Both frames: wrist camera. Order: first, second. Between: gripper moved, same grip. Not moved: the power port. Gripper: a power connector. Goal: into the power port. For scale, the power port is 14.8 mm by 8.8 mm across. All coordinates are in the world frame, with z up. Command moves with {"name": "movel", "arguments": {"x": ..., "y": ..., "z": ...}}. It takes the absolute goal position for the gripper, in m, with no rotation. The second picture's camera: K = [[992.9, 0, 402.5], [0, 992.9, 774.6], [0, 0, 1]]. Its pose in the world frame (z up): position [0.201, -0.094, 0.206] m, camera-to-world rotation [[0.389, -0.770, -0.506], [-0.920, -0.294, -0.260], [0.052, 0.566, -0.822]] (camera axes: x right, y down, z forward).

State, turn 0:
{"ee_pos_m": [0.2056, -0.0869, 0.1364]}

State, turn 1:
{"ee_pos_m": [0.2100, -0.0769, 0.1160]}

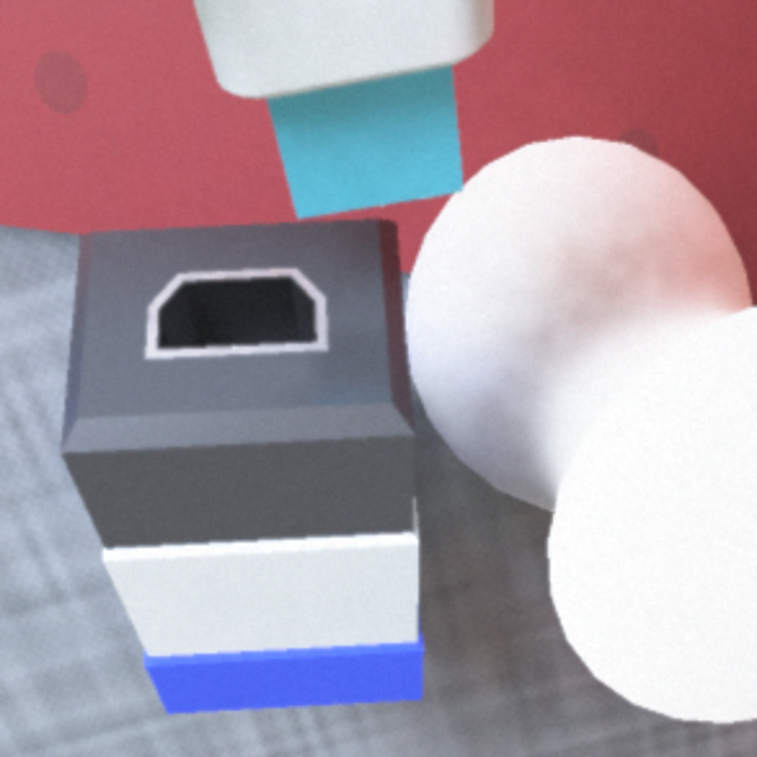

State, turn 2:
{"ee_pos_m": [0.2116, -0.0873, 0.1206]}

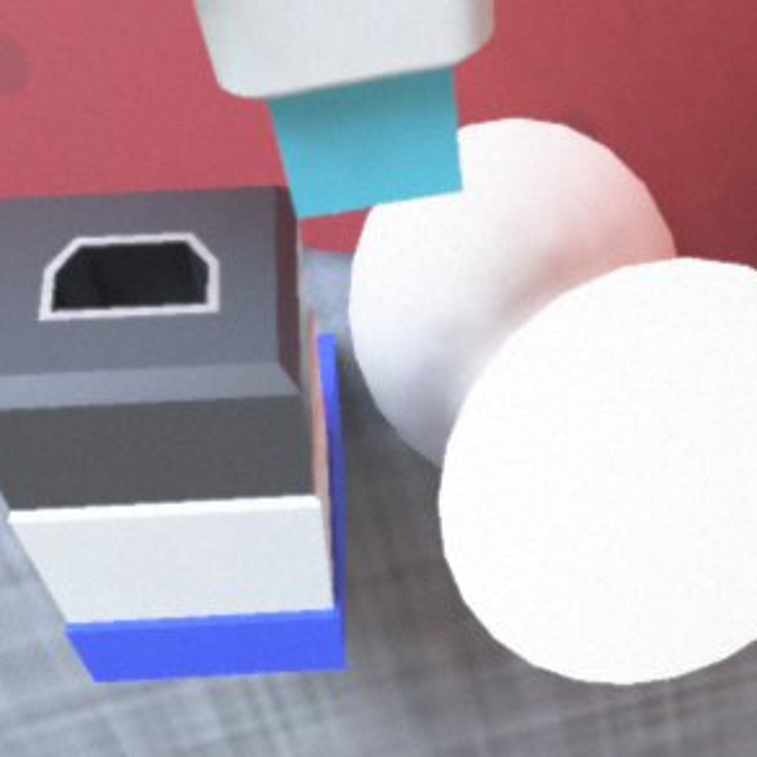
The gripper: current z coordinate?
0.1206
